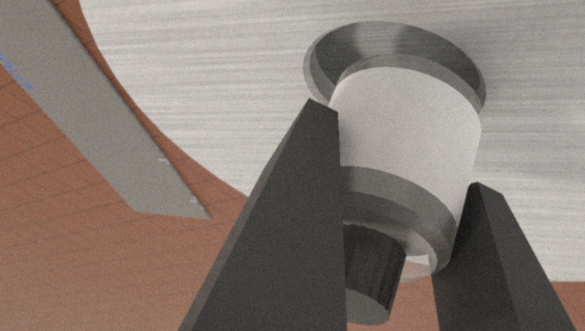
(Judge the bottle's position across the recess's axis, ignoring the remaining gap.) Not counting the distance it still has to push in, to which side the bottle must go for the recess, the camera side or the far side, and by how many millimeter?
To the camera side, 1.8 mm.

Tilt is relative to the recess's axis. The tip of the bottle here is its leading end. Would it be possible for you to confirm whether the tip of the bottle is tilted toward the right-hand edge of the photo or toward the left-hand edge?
It is tilted toward the right-hand edge.

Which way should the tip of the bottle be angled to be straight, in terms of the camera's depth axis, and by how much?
Toward the camera, 2°

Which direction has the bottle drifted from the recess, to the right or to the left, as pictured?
It has drifted to the right.
